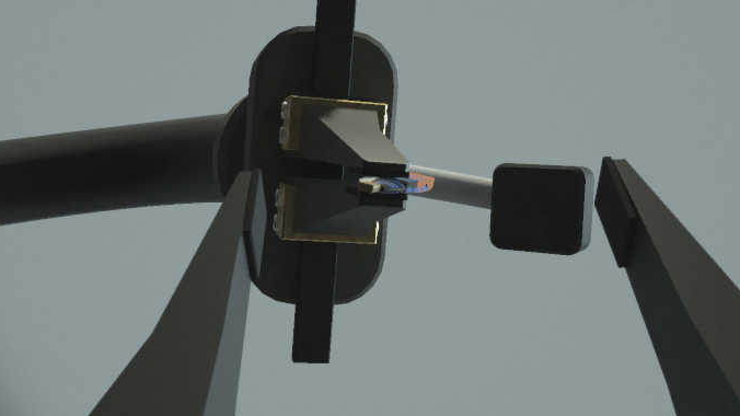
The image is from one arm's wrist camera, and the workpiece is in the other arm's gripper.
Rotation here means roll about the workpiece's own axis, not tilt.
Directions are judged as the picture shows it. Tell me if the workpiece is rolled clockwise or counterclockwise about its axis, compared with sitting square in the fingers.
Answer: Clockwise
